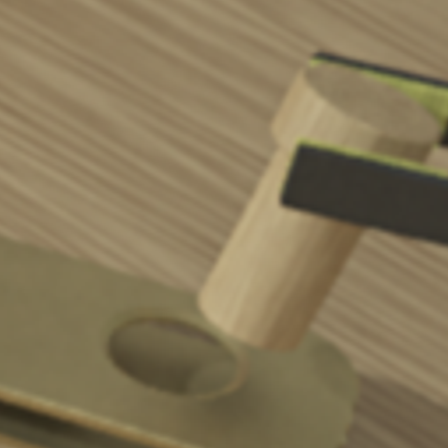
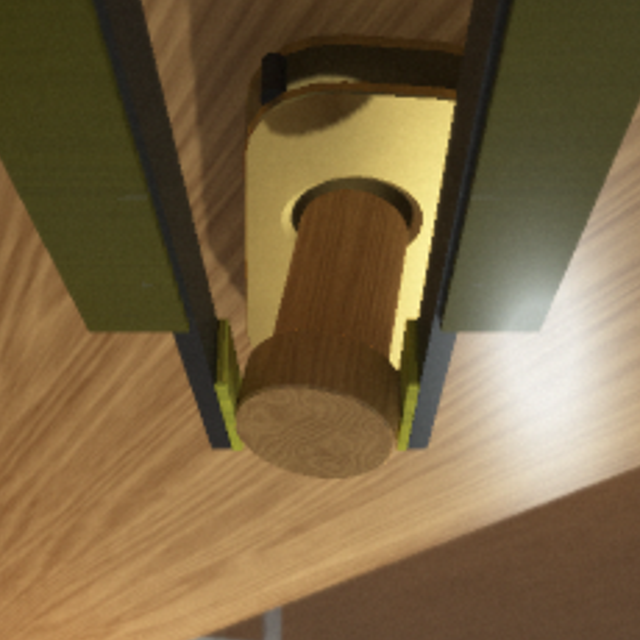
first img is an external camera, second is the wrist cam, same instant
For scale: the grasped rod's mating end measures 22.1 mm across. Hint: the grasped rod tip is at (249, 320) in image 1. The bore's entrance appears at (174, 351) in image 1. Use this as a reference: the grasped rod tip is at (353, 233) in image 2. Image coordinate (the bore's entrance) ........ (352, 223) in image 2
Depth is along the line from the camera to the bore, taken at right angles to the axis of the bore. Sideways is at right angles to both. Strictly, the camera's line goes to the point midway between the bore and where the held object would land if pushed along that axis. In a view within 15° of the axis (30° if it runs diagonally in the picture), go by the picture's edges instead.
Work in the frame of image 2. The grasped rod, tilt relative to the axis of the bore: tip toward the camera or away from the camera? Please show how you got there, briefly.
If it were straight, the grasped rod would be seen about 54° from end-on
It's seen about 44° from end-on
Its back end leans 54 - 44 = 10° toward the camera, so its tip points away from the camera
=> away
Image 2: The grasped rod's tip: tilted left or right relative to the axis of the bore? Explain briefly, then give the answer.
Tip at (353, 233)
30 mm back along its center line: (330, 349)
If it were straight, that would be at (355, 366)
The difference has a component of 23.9 px left
At about 5.31 px/mm, that's 23.9 / 5.31 = 4.5 mm
Its back end leans asin(4.5 / 30) = 9° that way, so its tip points right
=> right
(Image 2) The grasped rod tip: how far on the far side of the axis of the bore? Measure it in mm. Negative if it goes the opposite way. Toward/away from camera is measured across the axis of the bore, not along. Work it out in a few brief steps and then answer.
Image 2: tip at (353, 233), bore at (352, 223)
Image 1: tip at (249, 320), bore at (174, 351)
Let g be the gap along the axis, d the offset away from image 2's camera, and s the offset to the right in image 2
s ≈ 0.3 mm
In image 2 it looks 1.9 mm out along the axis: 0.8 g + 0.59 d = 1.9
In image 1 it looks 12.2 mm across the axis (right is positive): -1.0 d + 0.08 s = 12.2
Solving: g = 11.4 mm, d = -12.2 mm
=> -12.2
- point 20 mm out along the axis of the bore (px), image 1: (201, 269)
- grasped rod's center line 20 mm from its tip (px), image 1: (297, 235)
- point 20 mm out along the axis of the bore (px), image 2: (352, 302)
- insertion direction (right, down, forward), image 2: [0.00, -0.94, 0.33]
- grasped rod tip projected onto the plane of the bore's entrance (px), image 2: (353, 186)
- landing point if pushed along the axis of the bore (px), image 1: (233, 366)
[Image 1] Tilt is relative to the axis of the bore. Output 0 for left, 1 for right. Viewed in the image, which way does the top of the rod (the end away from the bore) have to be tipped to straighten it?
0
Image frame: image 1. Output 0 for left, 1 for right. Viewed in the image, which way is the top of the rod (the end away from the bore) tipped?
1
